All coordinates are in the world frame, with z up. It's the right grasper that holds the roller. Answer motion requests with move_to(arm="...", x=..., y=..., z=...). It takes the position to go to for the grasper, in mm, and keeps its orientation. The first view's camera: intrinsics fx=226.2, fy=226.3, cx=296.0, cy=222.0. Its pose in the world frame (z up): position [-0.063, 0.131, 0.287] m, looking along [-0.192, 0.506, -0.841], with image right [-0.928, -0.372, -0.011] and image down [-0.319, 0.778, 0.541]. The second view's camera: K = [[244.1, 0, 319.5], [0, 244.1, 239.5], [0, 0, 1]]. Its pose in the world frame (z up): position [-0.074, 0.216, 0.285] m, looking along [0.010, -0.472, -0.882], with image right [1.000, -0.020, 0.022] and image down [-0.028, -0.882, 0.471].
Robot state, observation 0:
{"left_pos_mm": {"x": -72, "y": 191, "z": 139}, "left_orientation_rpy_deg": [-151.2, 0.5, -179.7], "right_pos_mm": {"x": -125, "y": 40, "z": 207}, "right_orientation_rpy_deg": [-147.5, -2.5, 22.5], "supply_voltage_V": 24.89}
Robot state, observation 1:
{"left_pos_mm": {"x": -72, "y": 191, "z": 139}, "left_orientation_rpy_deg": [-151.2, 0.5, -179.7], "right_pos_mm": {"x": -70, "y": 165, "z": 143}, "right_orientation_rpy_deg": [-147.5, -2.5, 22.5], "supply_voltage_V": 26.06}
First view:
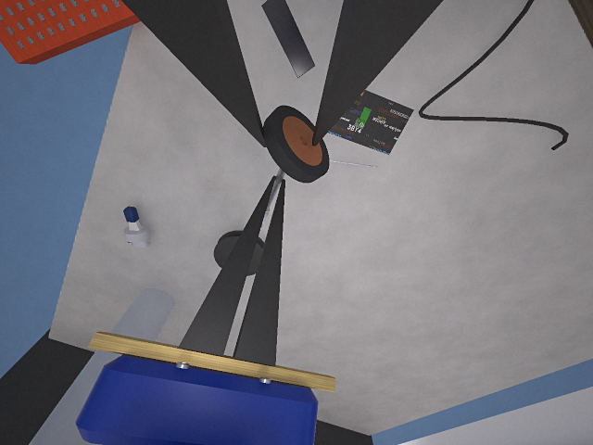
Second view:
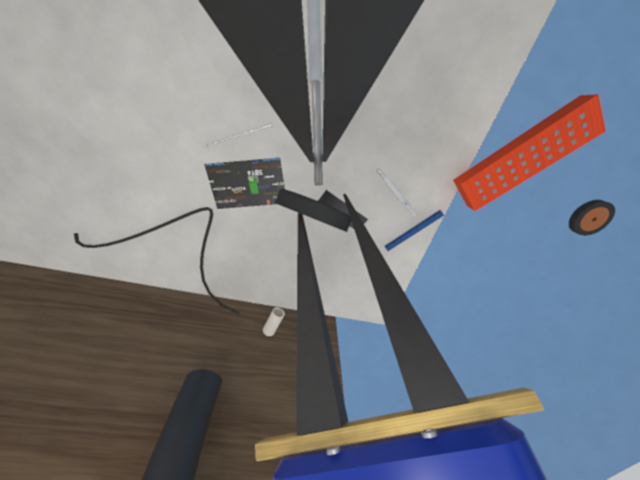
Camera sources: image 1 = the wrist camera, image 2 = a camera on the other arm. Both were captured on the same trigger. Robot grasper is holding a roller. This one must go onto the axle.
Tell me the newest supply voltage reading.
26.06 V
